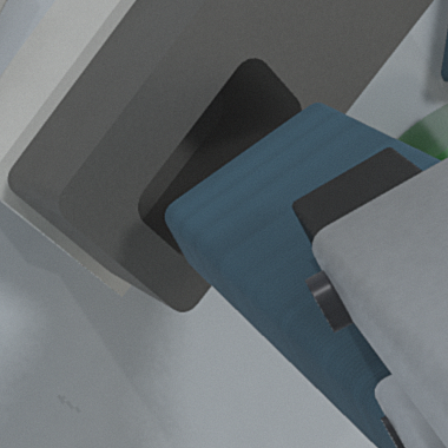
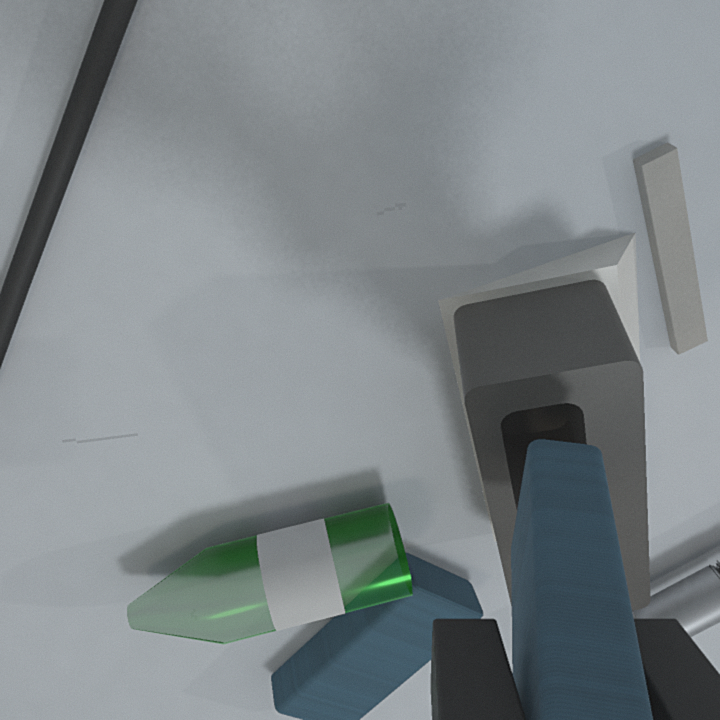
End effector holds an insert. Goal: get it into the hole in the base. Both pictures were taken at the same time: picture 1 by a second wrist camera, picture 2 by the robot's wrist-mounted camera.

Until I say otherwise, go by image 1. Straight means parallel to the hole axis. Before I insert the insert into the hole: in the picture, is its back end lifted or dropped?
Dropped

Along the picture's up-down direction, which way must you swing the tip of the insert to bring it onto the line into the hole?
Downward

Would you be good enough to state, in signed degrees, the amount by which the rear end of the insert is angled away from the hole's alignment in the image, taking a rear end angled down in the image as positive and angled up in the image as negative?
+11.6°

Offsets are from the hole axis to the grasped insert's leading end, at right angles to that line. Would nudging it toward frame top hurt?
No

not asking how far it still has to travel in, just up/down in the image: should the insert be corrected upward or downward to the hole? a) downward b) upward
b

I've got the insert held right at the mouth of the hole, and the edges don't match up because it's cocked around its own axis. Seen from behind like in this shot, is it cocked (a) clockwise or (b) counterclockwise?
a

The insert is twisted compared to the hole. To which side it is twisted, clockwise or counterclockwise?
Clockwise

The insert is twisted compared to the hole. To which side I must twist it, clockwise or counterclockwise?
Counterclockwise
